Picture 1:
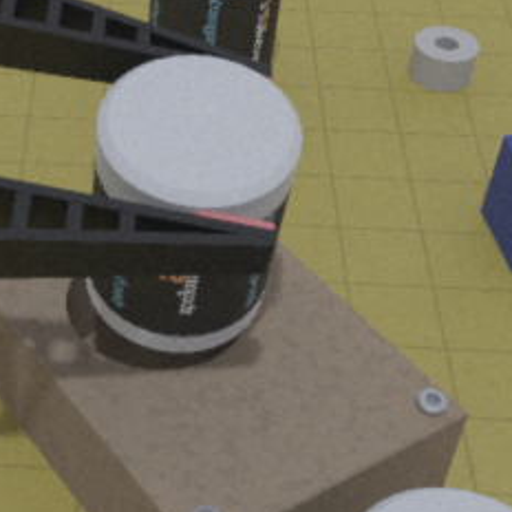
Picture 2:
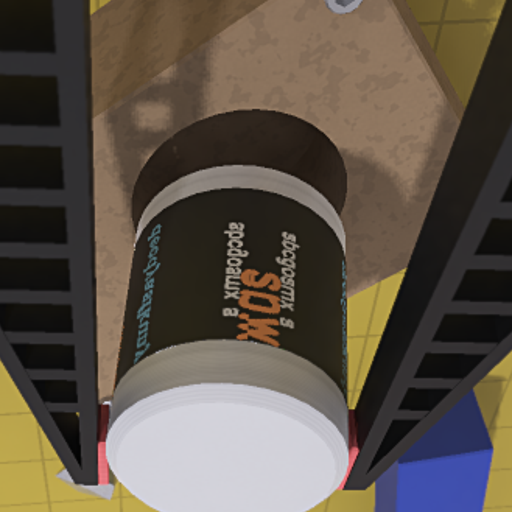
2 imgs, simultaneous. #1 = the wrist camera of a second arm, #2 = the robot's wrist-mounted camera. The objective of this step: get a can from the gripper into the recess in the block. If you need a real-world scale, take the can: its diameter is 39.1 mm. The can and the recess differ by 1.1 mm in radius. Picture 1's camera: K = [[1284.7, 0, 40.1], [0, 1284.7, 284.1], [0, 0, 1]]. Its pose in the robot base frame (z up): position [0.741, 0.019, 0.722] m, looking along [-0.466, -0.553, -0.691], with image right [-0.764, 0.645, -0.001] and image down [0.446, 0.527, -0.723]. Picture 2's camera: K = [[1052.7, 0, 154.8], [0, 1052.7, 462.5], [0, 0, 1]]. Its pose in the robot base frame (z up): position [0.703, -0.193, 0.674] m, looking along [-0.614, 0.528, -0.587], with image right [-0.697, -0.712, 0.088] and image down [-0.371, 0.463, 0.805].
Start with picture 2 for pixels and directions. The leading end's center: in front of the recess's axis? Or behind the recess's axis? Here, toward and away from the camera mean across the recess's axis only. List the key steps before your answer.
Picture 2: leading end at (240, 241), recess at (239, 202)
Picture 1: leading end at (173, 283), recess at (156, 303)
Let g be the gap along the axis, d the offset away from picture 2's camera, and s the offset to the right in picture 2
s ≈ -1.2 mm
In picture 2 it looks 6.9 mm out along the axis: 0.66 g + 0.75 d = 6.9
In picture 1 it looks 3.4 mm across the axis (right is positive): 0.96 d - 0.27 s = 3.4
Solving: g = 6.8 mm, d = 3.2 mm
Answer: Behind
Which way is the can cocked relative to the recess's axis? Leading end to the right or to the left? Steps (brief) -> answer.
Leading end at (240, 241)
50 mm back along its center line: (225, 458)
If it were straight, that would be at (282, 453)
The difference has a component of 56.5 px to the left
At about 6.24 px/mm, that's 56.5 / 6.24 = 9.1 mm
Its rear end leans asin(9.1 / 50) = 10° that way, so its leading end points to the right
Answer: Right
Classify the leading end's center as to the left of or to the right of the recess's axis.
Left
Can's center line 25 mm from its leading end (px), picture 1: (185, 212)
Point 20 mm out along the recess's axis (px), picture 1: (162, 236)
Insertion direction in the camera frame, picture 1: [0.00, 0.72, 0.69]
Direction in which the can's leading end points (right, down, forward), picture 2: [0.09, -0.82, 0.57]
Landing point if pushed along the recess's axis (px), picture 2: (235, 216)
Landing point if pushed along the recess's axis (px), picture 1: (171, 305)
